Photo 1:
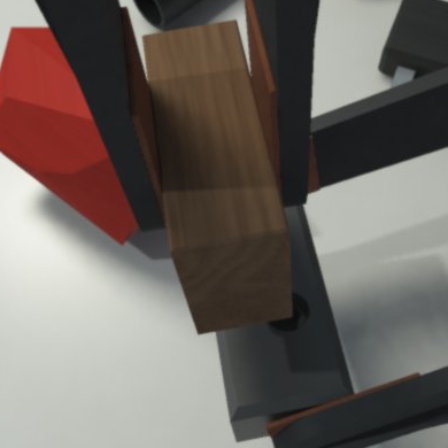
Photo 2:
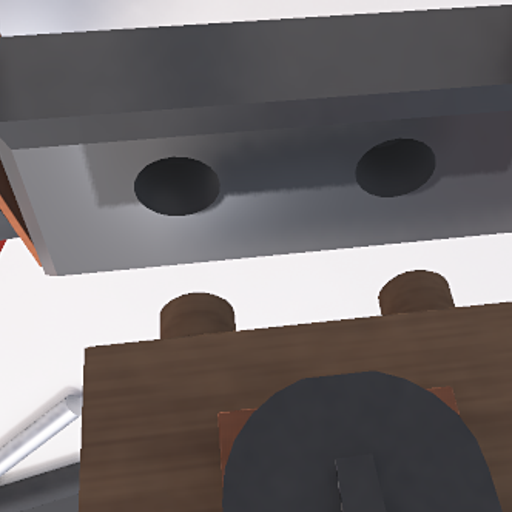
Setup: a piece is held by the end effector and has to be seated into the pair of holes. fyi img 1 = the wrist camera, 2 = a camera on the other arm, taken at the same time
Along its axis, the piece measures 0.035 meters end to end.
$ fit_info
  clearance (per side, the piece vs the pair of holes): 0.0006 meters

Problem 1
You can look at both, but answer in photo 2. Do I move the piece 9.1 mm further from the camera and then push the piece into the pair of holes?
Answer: Not yet. That move goes the wrong way. Shift the piece 9.1 mm nearer to the camera. Then guide it straight in.

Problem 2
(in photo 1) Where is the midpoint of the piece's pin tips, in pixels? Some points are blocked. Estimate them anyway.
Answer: x=230, y=246

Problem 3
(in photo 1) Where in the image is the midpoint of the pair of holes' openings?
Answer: x=275, y=262

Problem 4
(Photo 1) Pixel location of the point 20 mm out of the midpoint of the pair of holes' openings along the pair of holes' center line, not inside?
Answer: x=272, y=206

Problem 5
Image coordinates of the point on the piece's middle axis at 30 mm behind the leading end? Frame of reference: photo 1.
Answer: x=211, y=143

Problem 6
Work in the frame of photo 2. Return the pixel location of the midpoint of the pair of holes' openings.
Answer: x=288, y=178

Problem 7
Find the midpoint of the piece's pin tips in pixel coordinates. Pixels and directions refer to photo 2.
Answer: x=306, y=299

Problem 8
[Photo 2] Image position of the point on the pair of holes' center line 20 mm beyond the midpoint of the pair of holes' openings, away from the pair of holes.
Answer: x=312, y=326

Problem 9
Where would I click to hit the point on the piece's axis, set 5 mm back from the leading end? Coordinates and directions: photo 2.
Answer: x=312, y=337

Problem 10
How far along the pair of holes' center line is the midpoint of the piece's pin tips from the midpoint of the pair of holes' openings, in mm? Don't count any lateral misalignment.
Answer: 10.2 mm

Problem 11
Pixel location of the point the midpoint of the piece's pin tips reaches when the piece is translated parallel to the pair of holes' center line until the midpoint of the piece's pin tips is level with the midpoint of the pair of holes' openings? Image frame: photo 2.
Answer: x=295, y=231

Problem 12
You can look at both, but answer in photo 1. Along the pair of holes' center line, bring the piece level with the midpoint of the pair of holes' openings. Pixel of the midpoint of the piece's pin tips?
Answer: x=234, y=272

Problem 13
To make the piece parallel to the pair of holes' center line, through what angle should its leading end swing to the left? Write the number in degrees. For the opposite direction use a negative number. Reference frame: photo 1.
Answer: 0

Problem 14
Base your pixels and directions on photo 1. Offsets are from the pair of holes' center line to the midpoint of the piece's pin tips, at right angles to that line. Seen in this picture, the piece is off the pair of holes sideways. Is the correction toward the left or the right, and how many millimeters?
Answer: Toward the right, 9.0 mm

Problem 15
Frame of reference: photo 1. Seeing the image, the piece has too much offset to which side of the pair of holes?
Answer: The left
